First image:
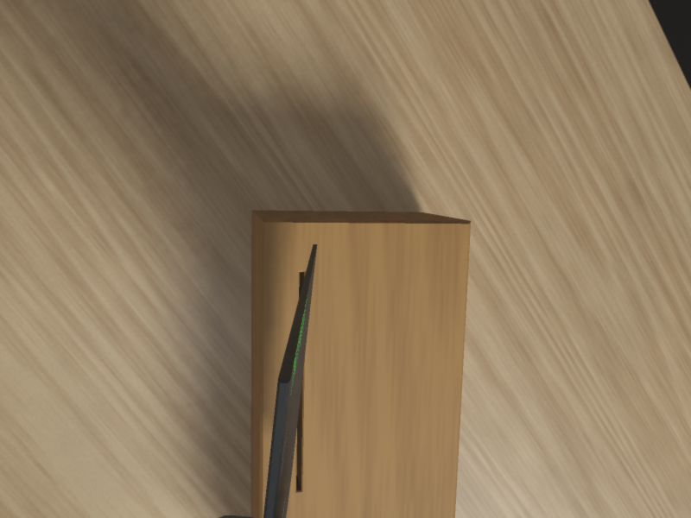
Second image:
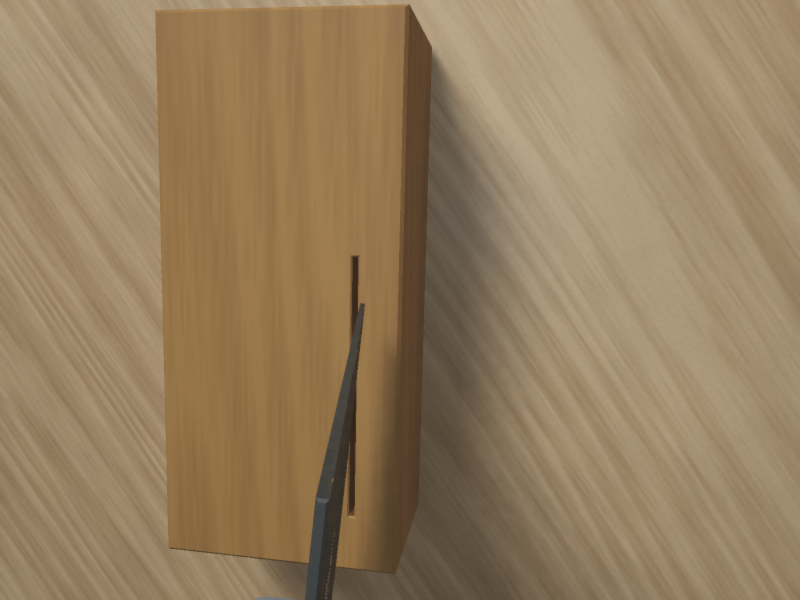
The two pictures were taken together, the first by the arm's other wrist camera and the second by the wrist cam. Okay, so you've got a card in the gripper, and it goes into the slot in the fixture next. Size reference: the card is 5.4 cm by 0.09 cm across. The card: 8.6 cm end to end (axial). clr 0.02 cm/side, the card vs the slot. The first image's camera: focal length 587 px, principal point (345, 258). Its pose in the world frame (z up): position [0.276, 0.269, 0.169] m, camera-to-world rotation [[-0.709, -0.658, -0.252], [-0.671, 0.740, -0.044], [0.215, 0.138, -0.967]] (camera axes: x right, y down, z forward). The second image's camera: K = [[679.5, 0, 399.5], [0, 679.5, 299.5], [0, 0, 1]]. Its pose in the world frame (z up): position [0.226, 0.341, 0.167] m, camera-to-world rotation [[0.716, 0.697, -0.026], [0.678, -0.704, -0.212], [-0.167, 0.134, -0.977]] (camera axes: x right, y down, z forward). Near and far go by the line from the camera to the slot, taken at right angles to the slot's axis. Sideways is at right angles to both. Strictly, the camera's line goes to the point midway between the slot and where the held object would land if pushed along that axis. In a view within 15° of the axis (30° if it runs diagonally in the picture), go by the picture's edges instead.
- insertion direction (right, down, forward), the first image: [-0.22, -0.14, 0.97]
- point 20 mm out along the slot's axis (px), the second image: (326, 420)
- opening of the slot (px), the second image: (353, 390)
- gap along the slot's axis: 8.0 mm
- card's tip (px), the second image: (347, 440)
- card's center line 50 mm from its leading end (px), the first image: (284, 477)

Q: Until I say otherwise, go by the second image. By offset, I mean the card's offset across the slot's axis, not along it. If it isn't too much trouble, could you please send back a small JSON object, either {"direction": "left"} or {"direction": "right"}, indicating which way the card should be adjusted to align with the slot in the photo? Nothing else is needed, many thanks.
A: {"direction": "left"}

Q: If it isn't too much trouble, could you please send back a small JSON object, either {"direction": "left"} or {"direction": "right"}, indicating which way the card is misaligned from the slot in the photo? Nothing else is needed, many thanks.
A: {"direction": "right"}
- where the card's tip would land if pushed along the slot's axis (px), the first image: (297, 353)
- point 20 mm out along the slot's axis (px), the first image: (314, 418)
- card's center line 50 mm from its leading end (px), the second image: (326, 582)
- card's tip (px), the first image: (302, 363)

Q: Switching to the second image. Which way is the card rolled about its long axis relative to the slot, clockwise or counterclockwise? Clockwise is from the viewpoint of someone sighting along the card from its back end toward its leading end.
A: clockwise

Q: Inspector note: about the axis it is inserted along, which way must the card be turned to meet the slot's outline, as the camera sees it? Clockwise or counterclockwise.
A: counterclockwise
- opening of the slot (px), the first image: (300, 384)

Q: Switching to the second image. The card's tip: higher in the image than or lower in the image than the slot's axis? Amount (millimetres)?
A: lower, 7.7 mm

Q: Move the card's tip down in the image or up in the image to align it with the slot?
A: up

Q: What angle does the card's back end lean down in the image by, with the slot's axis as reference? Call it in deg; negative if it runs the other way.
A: 0

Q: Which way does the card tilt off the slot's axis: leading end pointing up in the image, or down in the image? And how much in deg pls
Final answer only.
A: 0 degrees
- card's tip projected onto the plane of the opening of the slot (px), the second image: (356, 427)

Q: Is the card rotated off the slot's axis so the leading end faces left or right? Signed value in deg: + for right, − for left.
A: -11

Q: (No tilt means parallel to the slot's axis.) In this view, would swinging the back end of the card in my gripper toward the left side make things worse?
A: No
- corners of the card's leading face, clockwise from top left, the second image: (359, 310), (364, 310), (336, 564), (331, 563)
